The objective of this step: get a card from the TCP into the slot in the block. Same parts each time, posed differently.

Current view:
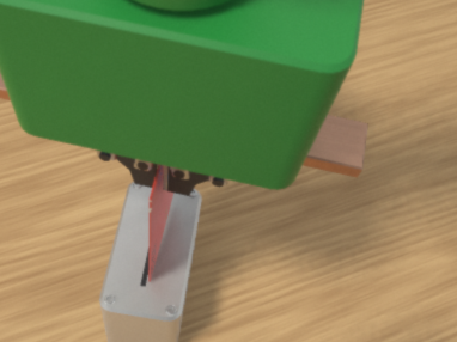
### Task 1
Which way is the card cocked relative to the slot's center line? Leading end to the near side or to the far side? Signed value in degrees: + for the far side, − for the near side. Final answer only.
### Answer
6
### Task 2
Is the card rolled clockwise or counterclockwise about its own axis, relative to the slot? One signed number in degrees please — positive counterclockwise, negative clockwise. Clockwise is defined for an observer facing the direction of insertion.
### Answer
-3
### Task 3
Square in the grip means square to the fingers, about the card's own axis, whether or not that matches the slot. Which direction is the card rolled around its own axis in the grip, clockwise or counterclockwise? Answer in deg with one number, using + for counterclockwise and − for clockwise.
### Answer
0
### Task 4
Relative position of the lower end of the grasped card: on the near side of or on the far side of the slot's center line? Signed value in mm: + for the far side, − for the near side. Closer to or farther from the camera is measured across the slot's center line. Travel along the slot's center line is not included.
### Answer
1
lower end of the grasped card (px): [161, 234]
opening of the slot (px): [152, 239]
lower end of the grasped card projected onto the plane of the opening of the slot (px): [161, 237]
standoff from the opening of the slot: 3 mm

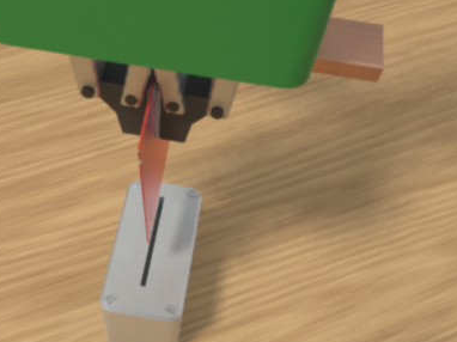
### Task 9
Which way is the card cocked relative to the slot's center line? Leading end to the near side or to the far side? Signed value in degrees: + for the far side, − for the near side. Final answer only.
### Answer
10
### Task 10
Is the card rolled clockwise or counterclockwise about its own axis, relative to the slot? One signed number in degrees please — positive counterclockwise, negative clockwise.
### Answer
0
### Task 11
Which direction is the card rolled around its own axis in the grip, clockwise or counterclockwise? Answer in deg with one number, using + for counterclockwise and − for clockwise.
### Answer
0
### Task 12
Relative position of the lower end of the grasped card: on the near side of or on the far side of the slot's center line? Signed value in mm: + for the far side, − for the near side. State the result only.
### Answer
8
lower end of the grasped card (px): [158, 191]
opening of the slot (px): [152, 239]
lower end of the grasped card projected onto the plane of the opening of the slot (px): [157, 226]
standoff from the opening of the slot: 32 mm

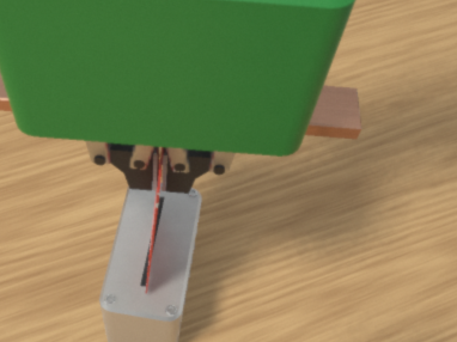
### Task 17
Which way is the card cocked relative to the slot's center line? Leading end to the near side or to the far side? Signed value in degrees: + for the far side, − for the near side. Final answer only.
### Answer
1
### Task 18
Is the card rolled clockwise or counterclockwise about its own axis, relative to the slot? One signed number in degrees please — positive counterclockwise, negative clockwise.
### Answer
6
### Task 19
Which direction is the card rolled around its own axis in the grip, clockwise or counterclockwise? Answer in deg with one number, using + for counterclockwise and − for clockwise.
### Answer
0
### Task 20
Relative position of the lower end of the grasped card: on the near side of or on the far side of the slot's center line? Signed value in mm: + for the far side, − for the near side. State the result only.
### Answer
-6
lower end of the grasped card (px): [150, 246]
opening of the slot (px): [152, 239]
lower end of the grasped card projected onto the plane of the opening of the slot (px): [150, 249]
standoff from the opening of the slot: 3 mm

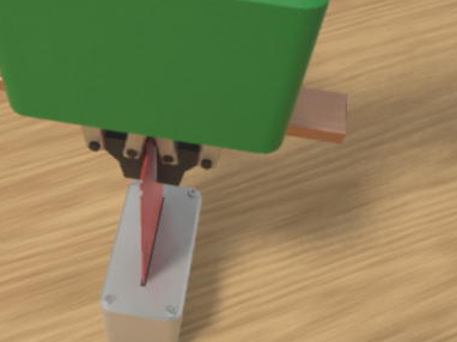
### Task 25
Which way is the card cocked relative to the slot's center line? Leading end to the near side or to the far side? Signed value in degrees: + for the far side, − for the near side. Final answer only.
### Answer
0
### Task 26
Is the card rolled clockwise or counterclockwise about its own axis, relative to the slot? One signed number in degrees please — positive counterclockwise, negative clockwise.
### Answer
0
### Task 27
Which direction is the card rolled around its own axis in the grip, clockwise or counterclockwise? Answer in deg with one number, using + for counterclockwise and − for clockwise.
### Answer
0
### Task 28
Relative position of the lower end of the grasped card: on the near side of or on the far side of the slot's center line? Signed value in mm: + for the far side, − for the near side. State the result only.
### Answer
0
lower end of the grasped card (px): [152, 239]
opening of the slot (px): [152, 239]
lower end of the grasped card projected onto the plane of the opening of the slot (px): [152, 239]
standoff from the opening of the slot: 0 mm

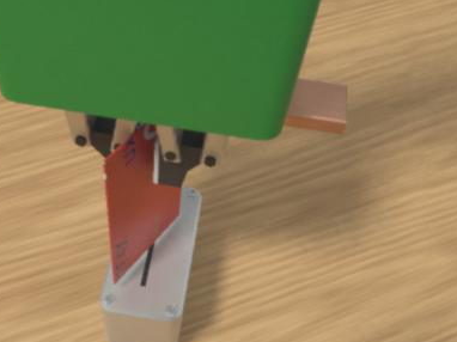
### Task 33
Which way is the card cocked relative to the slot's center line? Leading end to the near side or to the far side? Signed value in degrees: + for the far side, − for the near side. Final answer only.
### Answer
-4
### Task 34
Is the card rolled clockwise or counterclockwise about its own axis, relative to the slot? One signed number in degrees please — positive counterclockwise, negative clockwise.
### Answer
-26
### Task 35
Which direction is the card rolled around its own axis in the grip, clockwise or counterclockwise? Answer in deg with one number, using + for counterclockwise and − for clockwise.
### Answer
-26
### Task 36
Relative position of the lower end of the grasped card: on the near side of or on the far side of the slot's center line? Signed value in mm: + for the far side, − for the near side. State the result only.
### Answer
-9
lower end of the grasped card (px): [147, 248]
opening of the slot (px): [152, 239]
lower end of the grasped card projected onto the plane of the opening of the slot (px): [147, 253]
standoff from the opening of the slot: 6 mm

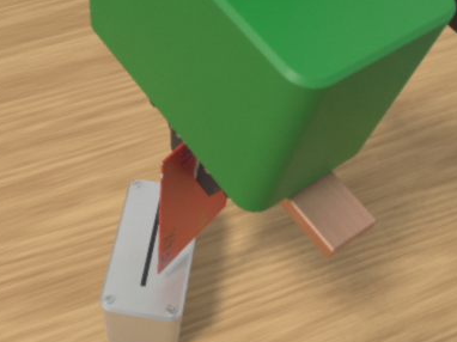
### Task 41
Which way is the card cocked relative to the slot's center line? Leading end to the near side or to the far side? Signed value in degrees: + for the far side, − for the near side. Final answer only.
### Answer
0
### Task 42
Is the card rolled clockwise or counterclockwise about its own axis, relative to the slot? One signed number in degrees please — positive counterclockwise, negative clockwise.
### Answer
-31
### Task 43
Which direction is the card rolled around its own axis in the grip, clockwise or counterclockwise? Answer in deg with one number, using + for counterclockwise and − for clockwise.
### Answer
14
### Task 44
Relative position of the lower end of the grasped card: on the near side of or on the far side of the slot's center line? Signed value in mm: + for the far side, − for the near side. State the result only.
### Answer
-3
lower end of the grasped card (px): [192, 238]
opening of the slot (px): [152, 239]
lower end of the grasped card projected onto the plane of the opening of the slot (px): [191, 247]
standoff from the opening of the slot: 9 mm

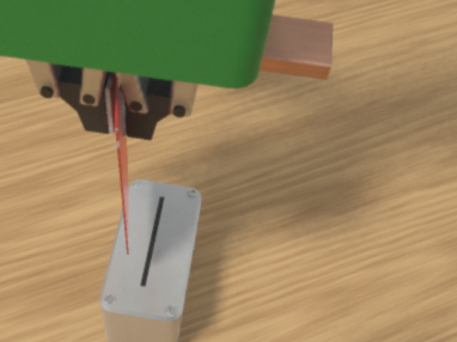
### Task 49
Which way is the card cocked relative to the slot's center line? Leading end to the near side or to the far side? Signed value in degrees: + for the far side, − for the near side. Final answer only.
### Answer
1
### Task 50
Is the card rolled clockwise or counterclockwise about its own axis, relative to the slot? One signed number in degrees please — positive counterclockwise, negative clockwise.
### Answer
12
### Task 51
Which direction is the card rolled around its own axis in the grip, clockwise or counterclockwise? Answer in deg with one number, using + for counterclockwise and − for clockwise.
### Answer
11
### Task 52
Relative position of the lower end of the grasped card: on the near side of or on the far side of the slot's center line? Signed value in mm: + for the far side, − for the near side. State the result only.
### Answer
3
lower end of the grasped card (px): [127, 205]
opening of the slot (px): [152, 239]
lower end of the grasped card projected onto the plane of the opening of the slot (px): [129, 234]
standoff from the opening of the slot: 27 mm
